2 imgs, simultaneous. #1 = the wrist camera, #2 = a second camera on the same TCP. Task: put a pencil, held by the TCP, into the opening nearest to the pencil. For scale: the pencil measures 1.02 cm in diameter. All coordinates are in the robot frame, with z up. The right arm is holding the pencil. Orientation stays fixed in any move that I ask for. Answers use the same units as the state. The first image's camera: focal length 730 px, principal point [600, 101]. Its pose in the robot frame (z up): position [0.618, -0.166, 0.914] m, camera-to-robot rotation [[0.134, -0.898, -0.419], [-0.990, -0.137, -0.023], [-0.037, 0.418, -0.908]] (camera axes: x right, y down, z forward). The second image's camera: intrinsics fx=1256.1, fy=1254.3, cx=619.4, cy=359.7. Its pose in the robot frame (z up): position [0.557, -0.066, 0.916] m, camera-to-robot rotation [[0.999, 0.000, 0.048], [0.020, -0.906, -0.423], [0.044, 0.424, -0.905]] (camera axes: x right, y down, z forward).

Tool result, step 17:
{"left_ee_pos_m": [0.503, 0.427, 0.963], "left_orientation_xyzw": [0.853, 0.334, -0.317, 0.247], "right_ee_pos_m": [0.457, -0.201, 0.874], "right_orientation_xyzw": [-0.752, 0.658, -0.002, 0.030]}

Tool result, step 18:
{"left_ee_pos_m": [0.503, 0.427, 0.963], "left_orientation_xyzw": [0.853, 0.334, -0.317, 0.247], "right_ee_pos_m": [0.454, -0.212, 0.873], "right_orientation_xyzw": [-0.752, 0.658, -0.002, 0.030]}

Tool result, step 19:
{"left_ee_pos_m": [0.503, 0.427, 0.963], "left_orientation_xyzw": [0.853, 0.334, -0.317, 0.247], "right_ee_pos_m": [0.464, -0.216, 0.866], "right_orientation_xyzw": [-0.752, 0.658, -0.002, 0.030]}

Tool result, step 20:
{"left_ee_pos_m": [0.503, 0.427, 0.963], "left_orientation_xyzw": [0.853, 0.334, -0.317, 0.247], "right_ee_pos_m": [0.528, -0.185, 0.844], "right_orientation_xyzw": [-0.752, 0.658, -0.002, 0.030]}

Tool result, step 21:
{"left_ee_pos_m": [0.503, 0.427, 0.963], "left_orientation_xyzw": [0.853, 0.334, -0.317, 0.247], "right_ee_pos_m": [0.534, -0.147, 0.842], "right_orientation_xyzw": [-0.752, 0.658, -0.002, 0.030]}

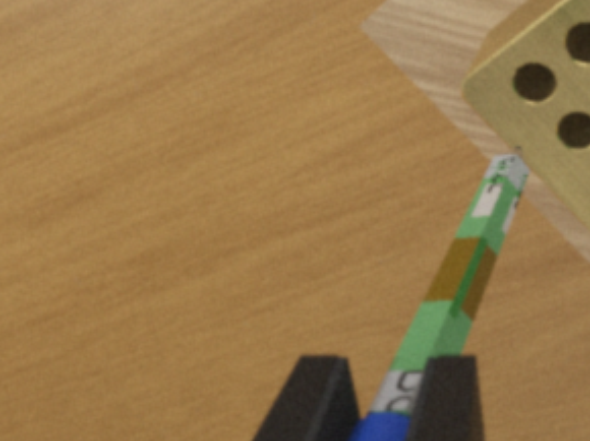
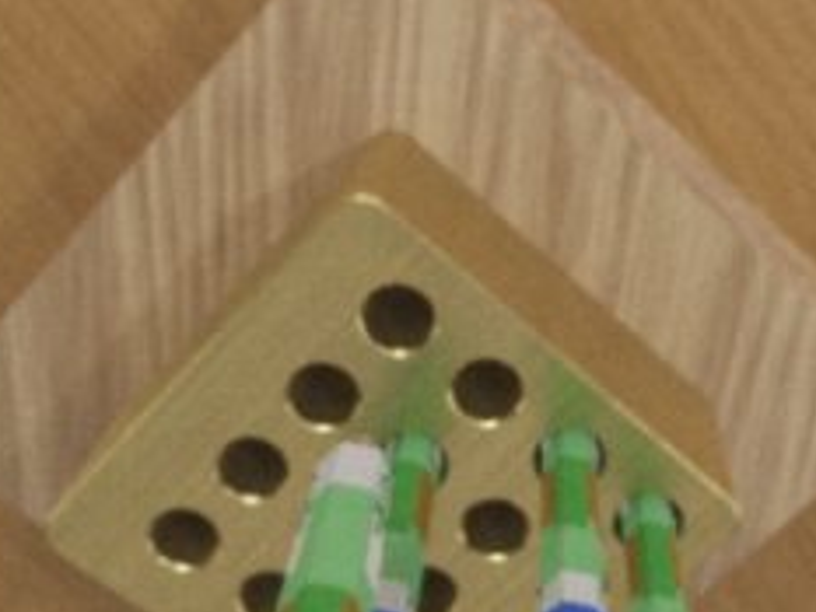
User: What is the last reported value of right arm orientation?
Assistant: [-0.752, 0.658, -0.002, 0.030]
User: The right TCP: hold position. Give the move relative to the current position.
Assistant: [0.000, 0.000, 0.000]
